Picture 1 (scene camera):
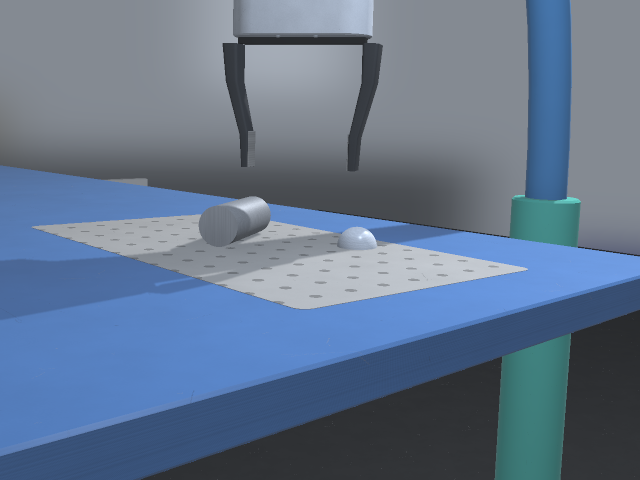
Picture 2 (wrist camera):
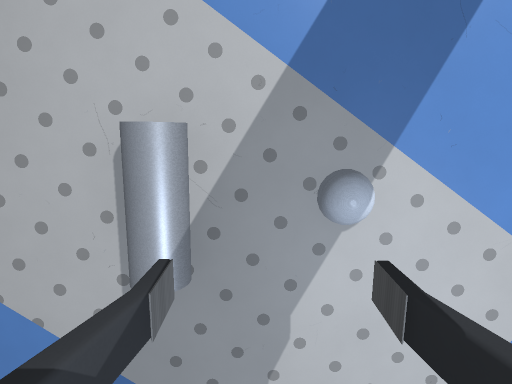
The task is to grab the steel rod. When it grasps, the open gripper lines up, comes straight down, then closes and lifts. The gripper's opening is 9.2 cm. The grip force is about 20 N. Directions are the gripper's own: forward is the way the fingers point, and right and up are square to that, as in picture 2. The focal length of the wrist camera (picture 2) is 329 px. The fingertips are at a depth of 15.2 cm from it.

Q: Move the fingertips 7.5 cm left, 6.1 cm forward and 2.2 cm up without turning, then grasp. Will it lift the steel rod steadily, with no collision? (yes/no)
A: yes

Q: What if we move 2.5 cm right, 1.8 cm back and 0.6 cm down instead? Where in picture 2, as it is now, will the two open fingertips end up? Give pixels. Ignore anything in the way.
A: [224, 312] and [447, 314]

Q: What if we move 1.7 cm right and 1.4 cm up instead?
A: [210, 251] and [413, 252]

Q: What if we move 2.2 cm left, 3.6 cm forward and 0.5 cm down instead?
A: [151, 259] and [311, 260]

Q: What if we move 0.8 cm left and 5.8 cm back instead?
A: [95, 367] and [414, 370]
